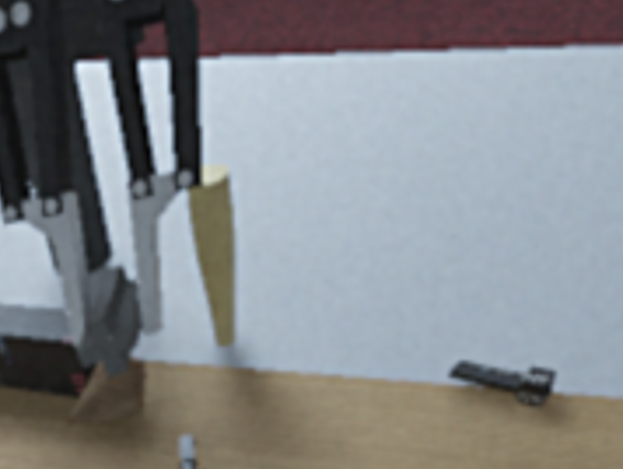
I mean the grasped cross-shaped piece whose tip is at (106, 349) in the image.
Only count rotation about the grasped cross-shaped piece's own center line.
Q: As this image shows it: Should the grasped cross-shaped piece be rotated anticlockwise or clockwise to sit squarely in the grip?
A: Clockwise
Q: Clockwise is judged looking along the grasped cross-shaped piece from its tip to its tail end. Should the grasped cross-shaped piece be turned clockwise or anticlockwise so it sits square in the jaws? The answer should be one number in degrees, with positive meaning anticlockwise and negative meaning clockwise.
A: -13.7
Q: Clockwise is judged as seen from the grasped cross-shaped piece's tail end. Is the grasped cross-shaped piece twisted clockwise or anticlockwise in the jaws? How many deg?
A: 13.7° clockwise
